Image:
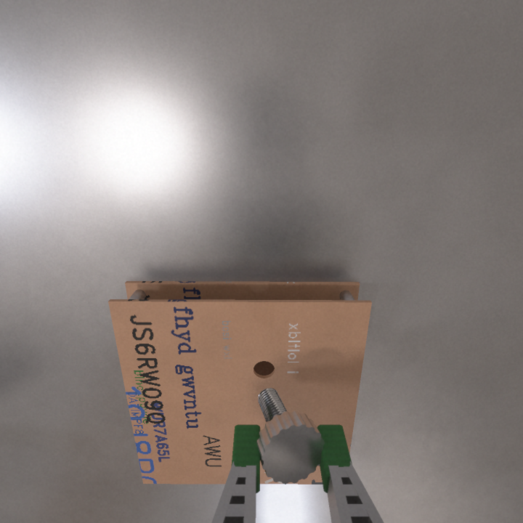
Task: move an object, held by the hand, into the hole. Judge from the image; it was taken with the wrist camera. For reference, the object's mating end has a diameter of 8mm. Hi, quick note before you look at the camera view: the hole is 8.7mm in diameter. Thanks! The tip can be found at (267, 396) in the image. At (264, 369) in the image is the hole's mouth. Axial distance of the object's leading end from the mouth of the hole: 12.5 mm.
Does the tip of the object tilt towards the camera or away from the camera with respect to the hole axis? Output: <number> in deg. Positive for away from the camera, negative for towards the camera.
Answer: 11
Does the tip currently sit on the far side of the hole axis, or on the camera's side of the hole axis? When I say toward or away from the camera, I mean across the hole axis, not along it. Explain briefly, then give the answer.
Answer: Tip at (267, 396), hole at (264, 369)
Gap along the axis ≈ 12.5 mm
Pushed straight in, it lands at (267, 373)
Its miss has a component of 3.9 px away from the camera
Scale that way ≈ 1.97 px/mm
Offset = 3.9 / 1.97 = 2.0 mm
Answer: Far side
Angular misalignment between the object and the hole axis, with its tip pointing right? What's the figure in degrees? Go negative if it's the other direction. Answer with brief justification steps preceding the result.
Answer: Tip at (267, 396)
20 mm back along its center line: (284, 433)
If it were straight, that would be at (268, 444)
The difference has a component of 15.4 px right
At about 3.18 px/mm, that's 15.4 / 3.18 = 4.8 mm
Its back end leans asin(4.8 / 20) = 14° that way, so its tip points left
Answer: -14
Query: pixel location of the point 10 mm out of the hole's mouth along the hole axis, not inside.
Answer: (264, 387)
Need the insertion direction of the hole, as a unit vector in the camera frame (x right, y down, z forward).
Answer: [0.00, -0.37, 0.93]
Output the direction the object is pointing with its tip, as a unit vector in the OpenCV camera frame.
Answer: [-0.24, -0.17, 0.96]
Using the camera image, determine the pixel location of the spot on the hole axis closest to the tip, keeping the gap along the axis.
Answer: (264, 392)
